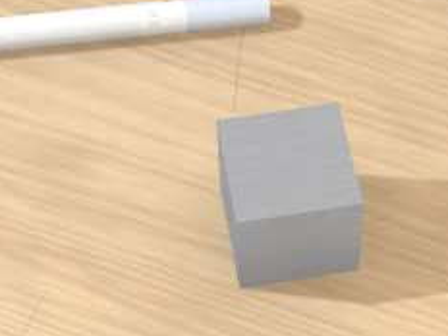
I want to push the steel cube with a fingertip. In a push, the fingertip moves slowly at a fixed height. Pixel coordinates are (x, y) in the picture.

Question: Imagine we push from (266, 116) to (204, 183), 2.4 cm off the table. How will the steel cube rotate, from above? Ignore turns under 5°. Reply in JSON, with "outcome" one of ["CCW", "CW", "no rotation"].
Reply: {"outcome": "CCW"}
